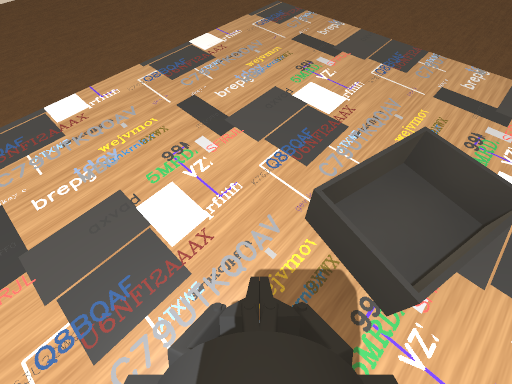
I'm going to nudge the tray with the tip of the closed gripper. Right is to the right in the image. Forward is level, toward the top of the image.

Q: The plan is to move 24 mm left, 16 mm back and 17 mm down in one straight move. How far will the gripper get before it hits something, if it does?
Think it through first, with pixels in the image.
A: Path of the gripper's tip: (259, 288) to (221, 322)
Height above the table: 35 mm to 18 mm
Nothing is in the way.
Answer: All the way

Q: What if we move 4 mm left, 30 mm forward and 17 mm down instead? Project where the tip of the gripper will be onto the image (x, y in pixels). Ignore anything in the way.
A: (253, 250)
